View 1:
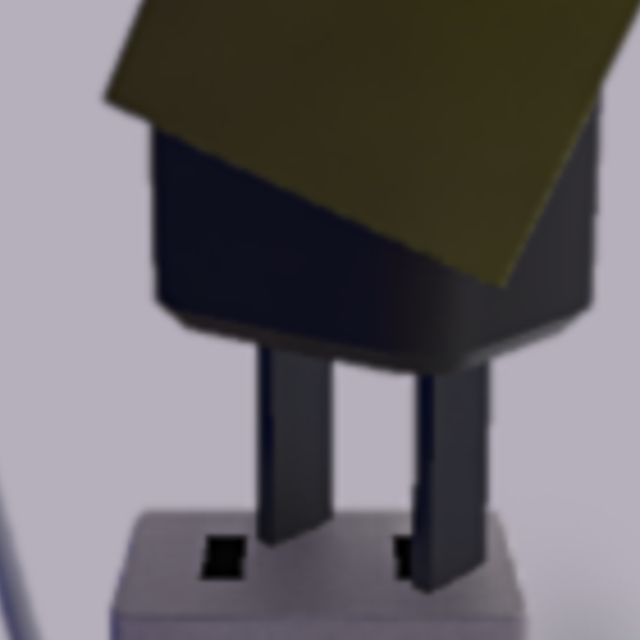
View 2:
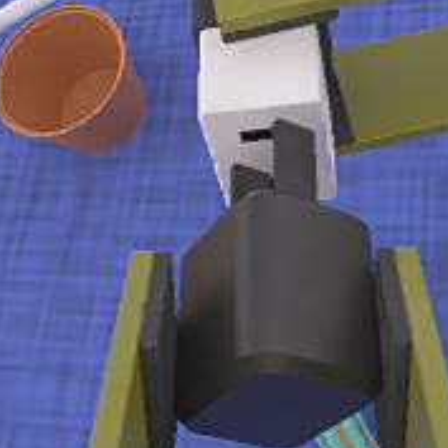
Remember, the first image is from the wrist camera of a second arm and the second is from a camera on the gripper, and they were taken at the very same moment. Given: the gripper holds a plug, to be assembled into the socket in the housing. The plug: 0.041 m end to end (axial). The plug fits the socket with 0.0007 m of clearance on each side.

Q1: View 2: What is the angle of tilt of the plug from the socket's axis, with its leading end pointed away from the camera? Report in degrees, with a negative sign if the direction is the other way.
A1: 0
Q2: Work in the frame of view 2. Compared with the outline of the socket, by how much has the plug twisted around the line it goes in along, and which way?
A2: Clockwise, 39°.
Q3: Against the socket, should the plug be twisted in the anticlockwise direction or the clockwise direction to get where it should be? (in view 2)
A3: anticlockwise
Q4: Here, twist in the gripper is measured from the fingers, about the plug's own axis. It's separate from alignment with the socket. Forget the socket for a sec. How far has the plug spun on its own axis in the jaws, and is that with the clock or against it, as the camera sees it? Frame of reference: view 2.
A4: 31 degrees with the clock
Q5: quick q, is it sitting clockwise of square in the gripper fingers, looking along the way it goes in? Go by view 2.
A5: yes
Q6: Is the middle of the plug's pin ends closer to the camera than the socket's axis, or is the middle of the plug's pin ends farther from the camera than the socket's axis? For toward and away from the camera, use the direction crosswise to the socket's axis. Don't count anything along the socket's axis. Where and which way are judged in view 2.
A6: Closer
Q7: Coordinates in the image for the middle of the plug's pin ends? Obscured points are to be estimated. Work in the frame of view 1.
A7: [369, 556]
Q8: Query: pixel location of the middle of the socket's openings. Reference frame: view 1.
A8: [320, 557]
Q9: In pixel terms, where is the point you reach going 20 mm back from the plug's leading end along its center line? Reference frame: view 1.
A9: [372, 259]
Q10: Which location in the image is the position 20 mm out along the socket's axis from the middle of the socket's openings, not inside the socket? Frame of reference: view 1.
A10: [320, 263]
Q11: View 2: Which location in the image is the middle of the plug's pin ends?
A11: [271, 147]
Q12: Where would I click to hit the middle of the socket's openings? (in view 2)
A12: [271, 159]
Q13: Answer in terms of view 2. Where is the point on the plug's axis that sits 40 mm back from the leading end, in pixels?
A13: [275, 409]
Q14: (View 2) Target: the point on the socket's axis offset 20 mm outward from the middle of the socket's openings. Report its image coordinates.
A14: [276, 274]
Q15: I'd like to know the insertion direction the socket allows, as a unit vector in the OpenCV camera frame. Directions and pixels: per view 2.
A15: [-0.02, -0.75, 0.66]
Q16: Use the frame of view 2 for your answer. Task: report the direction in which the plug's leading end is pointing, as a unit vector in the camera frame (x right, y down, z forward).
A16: [0.00, -0.75, 0.66]
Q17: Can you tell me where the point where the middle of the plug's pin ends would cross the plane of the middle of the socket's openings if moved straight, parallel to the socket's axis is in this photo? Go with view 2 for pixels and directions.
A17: [271, 146]
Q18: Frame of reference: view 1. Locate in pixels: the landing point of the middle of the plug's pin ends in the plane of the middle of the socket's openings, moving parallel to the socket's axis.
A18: [369, 560]
